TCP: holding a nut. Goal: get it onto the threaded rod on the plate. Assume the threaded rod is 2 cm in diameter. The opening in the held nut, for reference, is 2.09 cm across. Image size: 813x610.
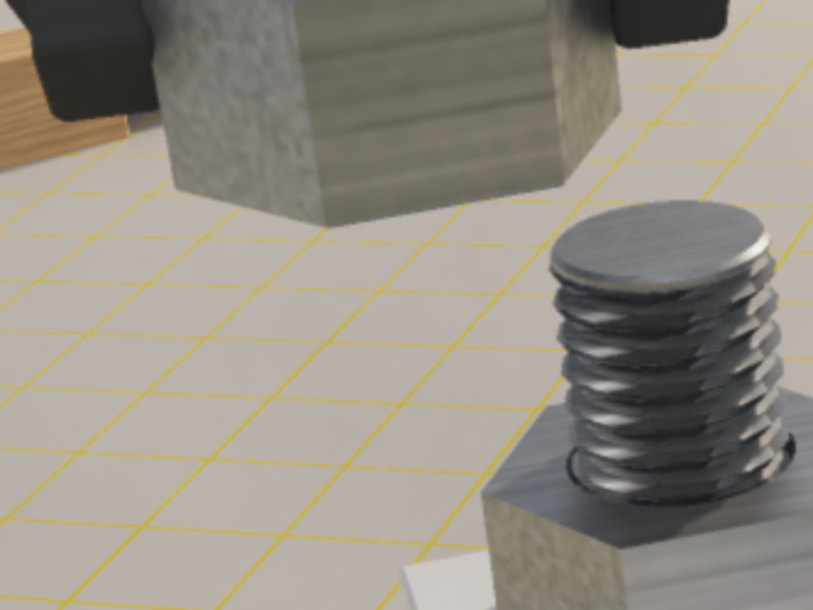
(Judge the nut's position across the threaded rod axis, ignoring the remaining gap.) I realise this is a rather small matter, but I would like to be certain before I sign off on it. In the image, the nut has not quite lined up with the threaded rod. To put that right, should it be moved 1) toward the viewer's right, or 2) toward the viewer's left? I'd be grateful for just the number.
1
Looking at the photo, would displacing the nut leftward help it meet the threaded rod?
No
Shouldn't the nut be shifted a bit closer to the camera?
No
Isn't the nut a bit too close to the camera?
Yes
